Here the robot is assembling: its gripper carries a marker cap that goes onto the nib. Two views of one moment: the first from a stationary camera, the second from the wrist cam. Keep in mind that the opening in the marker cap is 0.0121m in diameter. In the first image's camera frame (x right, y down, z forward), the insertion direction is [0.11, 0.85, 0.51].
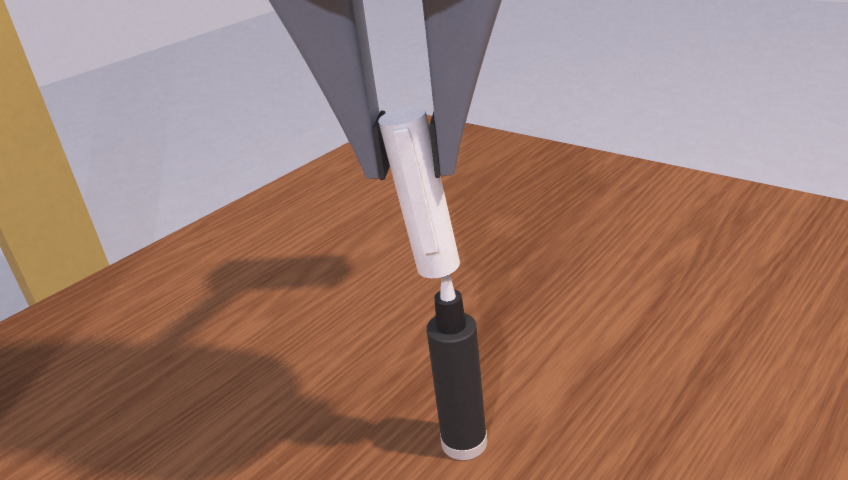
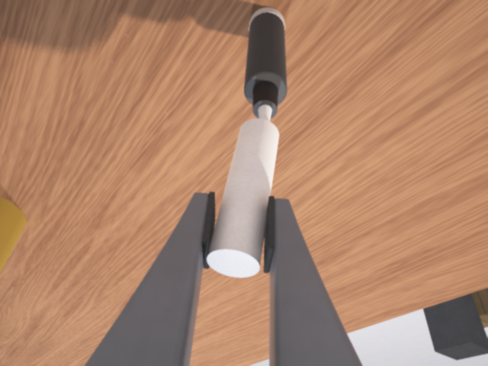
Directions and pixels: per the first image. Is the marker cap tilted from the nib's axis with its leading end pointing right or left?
right
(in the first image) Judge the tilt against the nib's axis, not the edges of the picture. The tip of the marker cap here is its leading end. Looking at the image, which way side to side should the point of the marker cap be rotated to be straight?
Left
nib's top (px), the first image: [445, 276]
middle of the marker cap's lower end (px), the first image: [438, 266]
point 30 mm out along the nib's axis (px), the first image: [437, 202]
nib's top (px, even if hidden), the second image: [264, 124]
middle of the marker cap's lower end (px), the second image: [259, 133]
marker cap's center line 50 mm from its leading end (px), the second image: [237, 243]
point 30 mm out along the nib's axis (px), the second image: [263, 181]
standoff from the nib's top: 5 mm
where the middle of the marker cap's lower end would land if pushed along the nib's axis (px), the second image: [259, 125]
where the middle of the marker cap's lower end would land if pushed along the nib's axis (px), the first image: [440, 278]
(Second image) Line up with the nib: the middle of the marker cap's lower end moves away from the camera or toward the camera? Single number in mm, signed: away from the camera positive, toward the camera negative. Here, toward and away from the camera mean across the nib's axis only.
-1
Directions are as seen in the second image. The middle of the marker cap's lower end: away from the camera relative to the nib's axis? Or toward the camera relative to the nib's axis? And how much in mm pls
away, 1 mm
